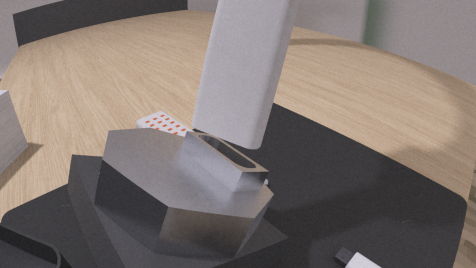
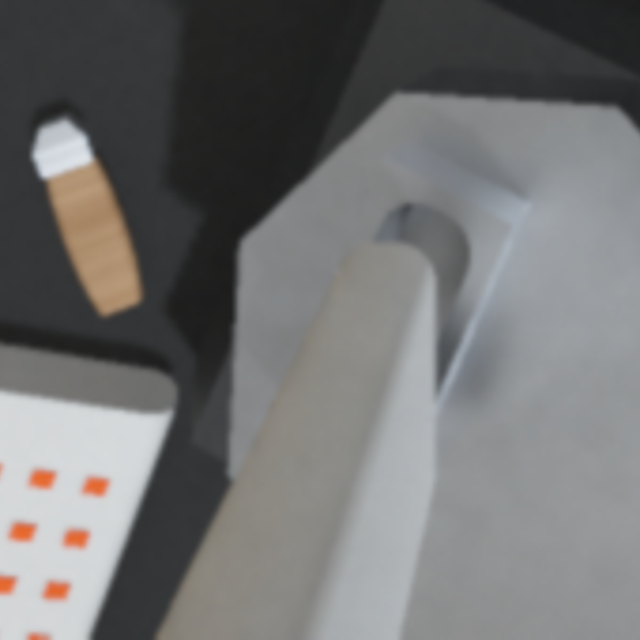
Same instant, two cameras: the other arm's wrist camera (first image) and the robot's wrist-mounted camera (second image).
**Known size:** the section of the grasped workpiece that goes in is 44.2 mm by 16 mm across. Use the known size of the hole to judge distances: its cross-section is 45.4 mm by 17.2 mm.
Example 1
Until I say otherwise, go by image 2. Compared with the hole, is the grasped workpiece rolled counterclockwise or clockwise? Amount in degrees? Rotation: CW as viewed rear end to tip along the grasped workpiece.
Counterclockwise, 24°

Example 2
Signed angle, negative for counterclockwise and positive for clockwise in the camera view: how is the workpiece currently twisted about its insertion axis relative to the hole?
-24°

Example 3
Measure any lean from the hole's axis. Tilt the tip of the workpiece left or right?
Right

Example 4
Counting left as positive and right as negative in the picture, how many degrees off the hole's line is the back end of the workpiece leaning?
-9°

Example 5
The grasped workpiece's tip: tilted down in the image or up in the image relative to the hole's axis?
Up

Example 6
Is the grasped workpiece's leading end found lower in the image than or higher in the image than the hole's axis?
Lower

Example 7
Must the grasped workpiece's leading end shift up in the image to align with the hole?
Yes
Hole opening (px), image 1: (226, 150)
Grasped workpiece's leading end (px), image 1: (225, 134)
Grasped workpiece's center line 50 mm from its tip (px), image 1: (245, 51)
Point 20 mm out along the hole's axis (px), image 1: (238, 120)
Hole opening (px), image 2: (386, 333)
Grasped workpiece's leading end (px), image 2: (385, 377)
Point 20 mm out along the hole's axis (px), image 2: (341, 386)
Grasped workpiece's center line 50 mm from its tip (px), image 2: (310, 601)
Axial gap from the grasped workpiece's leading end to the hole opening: 9.3 mm
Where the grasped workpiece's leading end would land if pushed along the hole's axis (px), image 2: (404, 353)
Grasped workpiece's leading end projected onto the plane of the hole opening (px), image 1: (219, 148)
